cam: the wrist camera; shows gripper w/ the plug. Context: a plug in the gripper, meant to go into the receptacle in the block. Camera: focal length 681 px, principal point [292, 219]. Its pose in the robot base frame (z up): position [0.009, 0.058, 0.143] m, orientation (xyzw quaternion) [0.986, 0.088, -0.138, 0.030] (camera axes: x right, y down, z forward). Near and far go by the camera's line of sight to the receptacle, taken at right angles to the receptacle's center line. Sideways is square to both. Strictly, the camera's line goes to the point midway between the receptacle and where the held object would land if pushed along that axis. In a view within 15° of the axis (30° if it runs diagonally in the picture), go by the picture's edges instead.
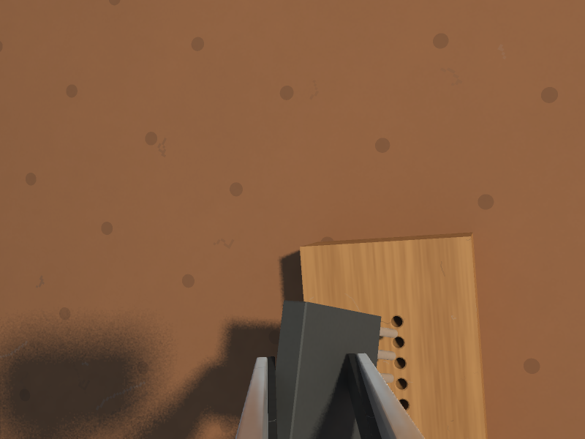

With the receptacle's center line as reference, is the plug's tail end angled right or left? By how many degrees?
28.8 degrees left

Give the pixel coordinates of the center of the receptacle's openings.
[399, 363]

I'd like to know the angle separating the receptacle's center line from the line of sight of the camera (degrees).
15.5

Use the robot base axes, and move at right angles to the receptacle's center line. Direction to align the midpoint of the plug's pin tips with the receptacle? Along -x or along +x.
+x

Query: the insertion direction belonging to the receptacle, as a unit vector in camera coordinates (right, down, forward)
[0.28, -0.03, 0.96]

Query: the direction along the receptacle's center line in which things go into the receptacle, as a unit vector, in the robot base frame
[0.00, 0.00, -1.00]

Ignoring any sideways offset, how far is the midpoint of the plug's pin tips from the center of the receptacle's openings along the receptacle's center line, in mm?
10 mm

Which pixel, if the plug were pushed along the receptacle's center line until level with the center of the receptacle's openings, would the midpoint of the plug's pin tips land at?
[395, 368]

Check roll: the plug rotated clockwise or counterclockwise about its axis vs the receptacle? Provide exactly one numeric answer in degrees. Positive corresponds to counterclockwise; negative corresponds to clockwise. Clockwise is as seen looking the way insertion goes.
-4.4

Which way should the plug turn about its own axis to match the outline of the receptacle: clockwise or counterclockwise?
counterclockwise

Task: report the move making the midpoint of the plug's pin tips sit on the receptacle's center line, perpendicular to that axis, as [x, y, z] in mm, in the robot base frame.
[0.7, 1.3, 0.0]

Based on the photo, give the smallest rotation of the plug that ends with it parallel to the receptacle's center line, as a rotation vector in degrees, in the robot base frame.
[10, 27, 0]

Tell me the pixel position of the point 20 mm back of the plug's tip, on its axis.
[338, 374]

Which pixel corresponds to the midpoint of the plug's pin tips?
[390, 378]

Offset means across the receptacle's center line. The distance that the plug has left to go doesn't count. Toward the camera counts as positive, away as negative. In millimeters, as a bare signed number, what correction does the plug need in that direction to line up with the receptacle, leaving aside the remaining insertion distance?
1

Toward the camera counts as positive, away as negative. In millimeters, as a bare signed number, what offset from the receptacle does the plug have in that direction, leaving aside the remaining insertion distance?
-1

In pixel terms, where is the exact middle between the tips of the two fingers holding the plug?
[311, 372]

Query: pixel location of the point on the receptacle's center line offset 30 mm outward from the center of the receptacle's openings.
[380, 399]
